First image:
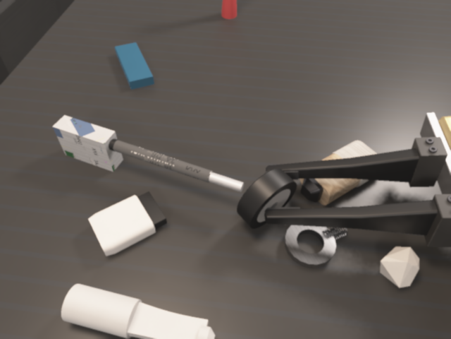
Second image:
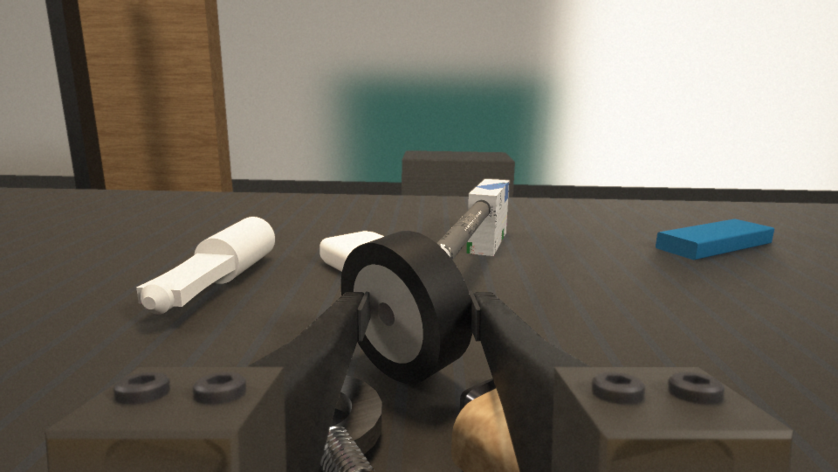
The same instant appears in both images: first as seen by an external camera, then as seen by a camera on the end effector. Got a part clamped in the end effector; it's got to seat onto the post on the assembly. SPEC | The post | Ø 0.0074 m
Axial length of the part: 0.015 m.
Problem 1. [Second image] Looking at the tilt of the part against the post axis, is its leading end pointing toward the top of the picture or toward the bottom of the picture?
Up

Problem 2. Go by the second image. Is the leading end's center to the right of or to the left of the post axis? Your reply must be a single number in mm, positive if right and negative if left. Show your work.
Leading end at (421, 297), post at (422, 276)
Gap along the axis ≈ 12.7 mm
Pushed straight on, it lands at (431, 284)
Its miss has a component of 8.8 px right
Scale that way ≈ 2.78 px/mm
Offset = 8.8 / 2.78 = 3.2 mm
Answer: 3.2

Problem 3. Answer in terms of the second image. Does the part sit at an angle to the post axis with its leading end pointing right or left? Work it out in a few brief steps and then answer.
Leading end at (421, 297)
10 mm back along its center line: (398, 308)
If it were straight, that would be at (411, 309)
The difference has a component of 14.6 px left
At about 3.08 px/mm, that's 14.6 / 3.08 = 4.7 mm
Its rear end leans asin(4.7 / 10) = 28° that way, so its leading end points right
Answer: Right

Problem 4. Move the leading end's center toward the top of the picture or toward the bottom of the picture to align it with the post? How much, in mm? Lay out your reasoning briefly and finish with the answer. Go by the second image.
Leading end at (421, 297), post at (422, 276)
Gap along the axis ≈ 12.7 mm
Pushed straight on, it lands at (431, 284)
Its miss has a component of 6.6 px toward the bottom of the picture
Scale that way ≈ 2.71 px/mm
Offset = 6.6 / 2.71 = 2.4 mm
Answer: Up, 2.4 mm
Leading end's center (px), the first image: (259, 191)
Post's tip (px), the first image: (242, 187)
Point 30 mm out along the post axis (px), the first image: (281, 200)
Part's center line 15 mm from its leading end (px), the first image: (273, 205)
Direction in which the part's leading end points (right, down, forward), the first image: [-0.63, -0.64, 0.45]
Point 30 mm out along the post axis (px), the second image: (394, 310)
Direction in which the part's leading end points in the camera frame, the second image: [0.71, -0.26, 0.66]
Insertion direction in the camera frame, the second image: [0.29, -0.26, 0.92]
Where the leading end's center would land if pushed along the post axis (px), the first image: (243, 186)

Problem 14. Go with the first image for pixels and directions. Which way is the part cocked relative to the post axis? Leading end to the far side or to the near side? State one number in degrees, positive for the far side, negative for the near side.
14

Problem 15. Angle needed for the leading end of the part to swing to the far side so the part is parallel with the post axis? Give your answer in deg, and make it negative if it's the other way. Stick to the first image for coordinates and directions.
-14
